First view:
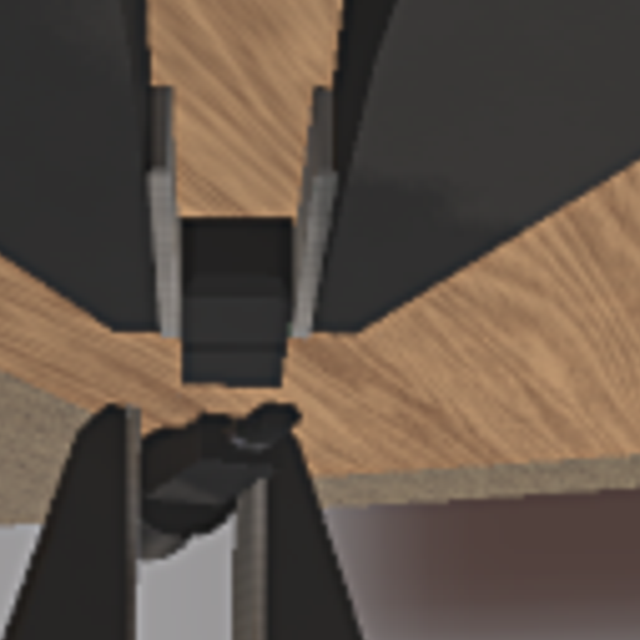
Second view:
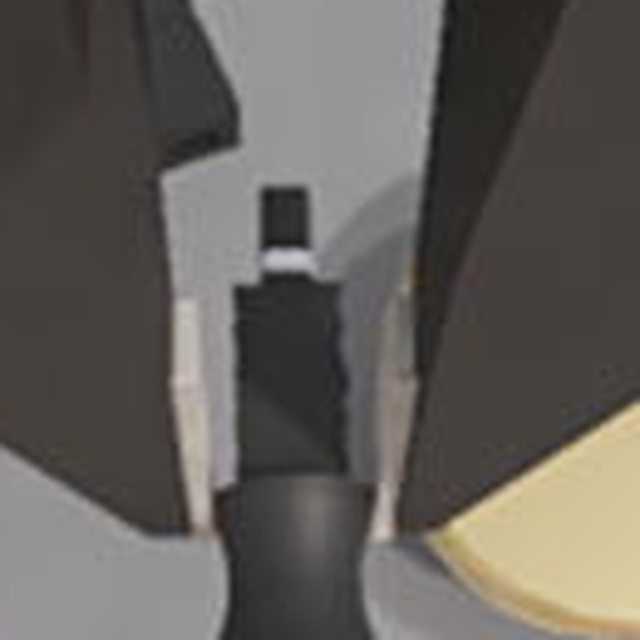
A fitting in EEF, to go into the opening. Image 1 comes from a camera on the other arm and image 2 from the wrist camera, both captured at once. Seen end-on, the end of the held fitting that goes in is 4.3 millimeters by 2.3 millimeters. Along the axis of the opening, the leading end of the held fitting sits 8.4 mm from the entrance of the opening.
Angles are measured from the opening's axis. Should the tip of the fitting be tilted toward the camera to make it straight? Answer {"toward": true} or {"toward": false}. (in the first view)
{"toward": true}

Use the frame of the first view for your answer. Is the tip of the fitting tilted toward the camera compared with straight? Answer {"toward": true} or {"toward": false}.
{"toward": false}

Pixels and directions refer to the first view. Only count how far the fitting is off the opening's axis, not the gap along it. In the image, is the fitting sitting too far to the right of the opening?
Yes

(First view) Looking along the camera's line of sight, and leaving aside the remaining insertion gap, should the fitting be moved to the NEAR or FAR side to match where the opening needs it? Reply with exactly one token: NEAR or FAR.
FAR

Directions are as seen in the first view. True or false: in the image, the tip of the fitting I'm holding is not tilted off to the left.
True

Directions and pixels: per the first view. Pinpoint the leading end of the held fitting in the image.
[280, 413]

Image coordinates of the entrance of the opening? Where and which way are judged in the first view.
[232, 352]

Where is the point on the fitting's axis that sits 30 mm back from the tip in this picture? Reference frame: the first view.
[170, 489]

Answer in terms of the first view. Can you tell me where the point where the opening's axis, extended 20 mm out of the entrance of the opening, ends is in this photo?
[228, 416]

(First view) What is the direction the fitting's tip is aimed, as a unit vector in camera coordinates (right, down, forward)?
[0.34, -0.29, -0.90]

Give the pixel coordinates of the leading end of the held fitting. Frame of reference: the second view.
[284, 190]

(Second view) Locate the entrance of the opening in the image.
[196, 145]

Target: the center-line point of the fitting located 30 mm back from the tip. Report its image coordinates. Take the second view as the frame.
[293, 547]

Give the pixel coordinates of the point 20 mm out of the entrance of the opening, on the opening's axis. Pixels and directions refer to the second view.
[285, 347]

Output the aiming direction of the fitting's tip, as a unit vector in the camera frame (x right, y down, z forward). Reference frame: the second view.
[-0.02, -0.95, 0.31]

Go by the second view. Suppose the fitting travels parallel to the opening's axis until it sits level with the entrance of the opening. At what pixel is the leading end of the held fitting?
[246, 109]

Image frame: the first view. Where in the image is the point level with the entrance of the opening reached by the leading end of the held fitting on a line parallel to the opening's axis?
[284, 386]

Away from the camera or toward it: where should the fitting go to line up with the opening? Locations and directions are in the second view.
Away from it

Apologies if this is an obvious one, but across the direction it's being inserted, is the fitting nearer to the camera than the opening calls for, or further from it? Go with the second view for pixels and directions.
nearer
